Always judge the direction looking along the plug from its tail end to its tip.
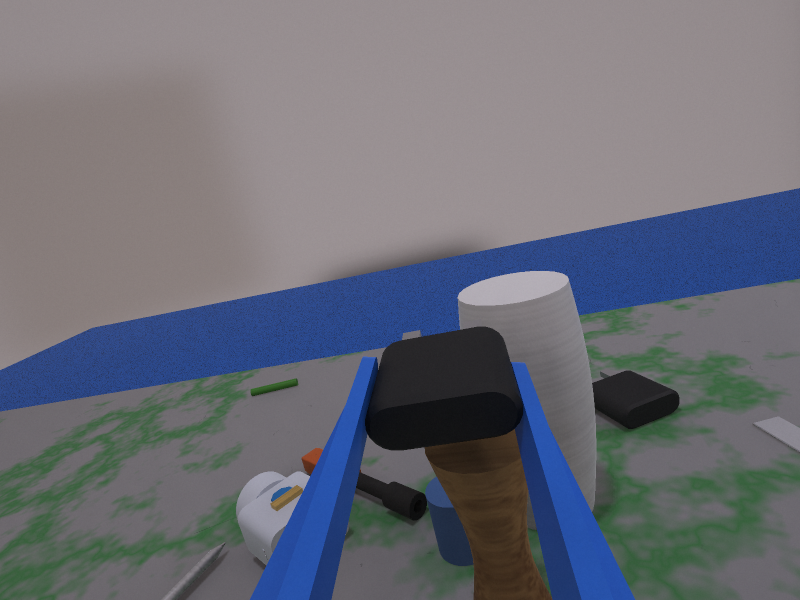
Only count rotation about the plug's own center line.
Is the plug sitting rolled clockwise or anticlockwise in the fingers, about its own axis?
anticlockwise

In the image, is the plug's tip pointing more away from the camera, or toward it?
away

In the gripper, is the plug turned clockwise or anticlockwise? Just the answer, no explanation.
anticlockwise
